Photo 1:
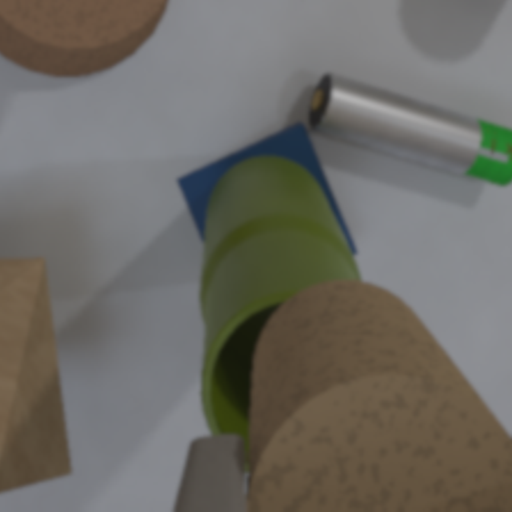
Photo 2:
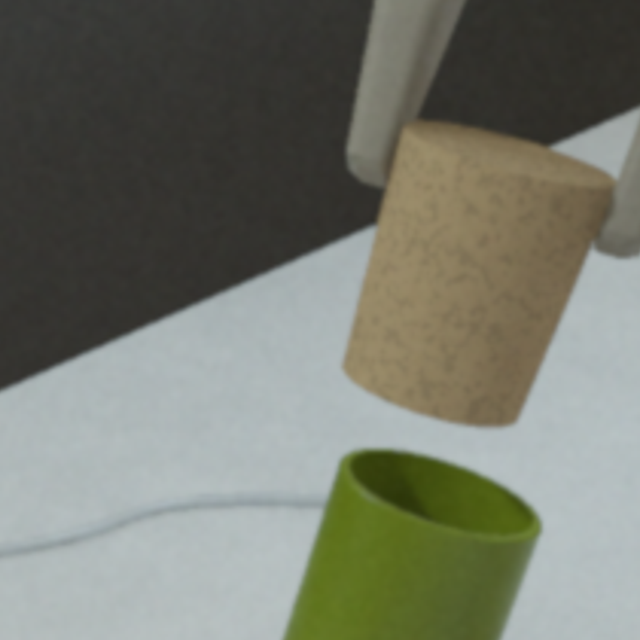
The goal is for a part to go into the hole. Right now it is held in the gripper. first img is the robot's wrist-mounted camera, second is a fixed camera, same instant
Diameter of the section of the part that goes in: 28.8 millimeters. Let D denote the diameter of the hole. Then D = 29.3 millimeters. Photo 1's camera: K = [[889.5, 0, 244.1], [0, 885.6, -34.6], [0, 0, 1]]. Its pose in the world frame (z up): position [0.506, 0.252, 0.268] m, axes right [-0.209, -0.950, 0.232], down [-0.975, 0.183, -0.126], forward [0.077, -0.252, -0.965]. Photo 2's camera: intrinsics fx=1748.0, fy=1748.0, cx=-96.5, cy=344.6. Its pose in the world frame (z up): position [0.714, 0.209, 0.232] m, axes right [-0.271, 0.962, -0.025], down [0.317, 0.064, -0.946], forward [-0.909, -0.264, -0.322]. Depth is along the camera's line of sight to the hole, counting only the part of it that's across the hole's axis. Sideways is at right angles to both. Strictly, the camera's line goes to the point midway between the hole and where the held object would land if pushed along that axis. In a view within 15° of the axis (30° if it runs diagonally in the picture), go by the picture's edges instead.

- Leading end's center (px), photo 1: [345, 372]
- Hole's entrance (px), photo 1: [298, 389]
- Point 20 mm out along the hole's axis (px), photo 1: [309, 451]
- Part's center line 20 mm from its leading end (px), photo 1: [366, 440]
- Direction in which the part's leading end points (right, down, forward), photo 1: [-0.02, 0.04, 1.00]
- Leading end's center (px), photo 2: [429, 390]
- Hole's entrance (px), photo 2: [440, 491]
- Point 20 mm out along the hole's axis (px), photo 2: [480, 375]
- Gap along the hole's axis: 18 mm
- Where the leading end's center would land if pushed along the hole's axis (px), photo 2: [393, 497]
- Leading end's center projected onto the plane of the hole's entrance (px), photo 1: [330, 326]
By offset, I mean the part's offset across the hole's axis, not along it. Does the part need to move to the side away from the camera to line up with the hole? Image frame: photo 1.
Yes
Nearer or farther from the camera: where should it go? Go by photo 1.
farther
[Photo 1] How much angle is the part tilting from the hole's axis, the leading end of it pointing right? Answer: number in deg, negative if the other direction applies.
0
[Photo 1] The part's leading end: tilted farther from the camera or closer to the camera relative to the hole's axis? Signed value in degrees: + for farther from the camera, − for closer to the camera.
0
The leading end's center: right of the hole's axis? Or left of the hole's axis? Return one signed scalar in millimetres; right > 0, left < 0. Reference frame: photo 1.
8
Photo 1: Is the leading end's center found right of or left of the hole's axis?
Right
